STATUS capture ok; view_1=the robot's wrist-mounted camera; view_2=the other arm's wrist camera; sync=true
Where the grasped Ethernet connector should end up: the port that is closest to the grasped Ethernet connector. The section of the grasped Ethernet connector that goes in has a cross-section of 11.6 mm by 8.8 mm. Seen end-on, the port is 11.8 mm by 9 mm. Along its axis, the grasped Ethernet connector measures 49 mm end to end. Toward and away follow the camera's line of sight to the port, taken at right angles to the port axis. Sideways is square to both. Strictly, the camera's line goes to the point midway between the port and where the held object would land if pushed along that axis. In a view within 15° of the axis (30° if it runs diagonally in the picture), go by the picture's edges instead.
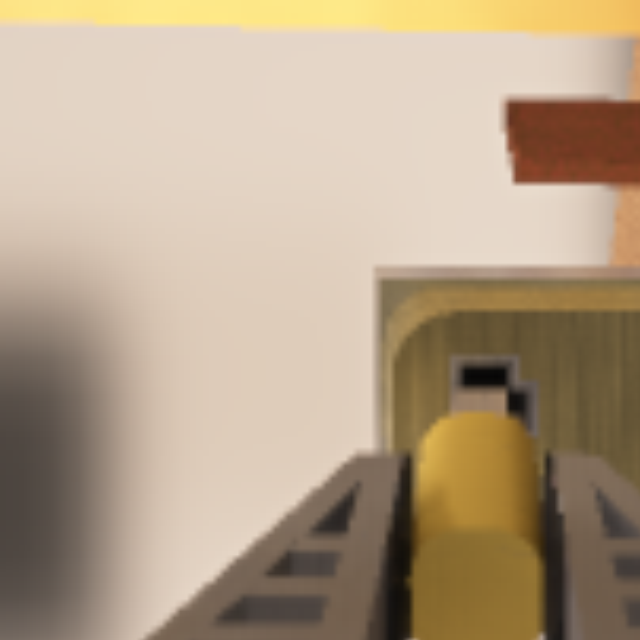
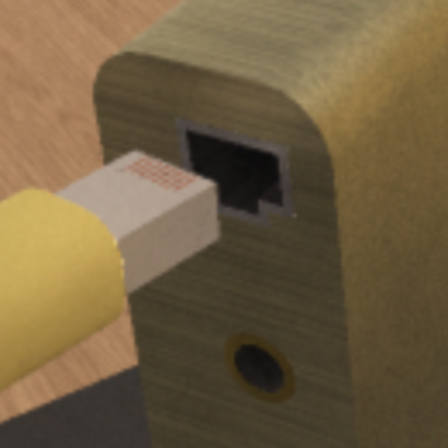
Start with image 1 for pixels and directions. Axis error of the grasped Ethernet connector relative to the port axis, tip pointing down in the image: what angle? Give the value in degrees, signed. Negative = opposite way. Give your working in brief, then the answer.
Tip at (479, 432)
30 mm back along its center line: (477, 525)
If it were straight, that would be at (503, 483)
The difference has a component of 42.5 px down in the image
At about 9.29 px/mm, that's 42.5 / 9.29 = 4.6 mm
Its back end leans asin(4.6 / 30) = 9° that way, so its tip points up in the image
Answer: -9
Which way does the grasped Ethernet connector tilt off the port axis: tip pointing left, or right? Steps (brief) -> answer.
Tip at (479, 432)
30 mm back along its center line: (477, 525)
If it were straight, that would be at (503, 483)
The difference has a component of 25.2 px left
At about 9.49 px/mm, that's 25.2 / 9.49 = 2.7 mm
Its back end leans asin(2.7 / 30) = 5° that way, so its tip points right
Answer: right
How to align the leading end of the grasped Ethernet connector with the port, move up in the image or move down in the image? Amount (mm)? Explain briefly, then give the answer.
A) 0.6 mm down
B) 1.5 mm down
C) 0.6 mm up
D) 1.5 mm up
Tip at (479, 432), port at (484, 409)
Gap along the axis ≈ 8.2 mm
Pushed straight in, it lands at (473, 421)
Its miss has a component of 11.5 px down in the image
Scale that way ≈ 7.66 px/mm
Offset = 11.5 / 7.66 = 1.5 mm
Answer: D
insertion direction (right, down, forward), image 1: [-0.12, -0.18, 0.98]
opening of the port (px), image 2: (234, 167)
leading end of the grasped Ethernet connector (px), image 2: (178, 192)
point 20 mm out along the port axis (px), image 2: (125, 268)
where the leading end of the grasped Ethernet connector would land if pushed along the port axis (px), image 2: (221, 153)
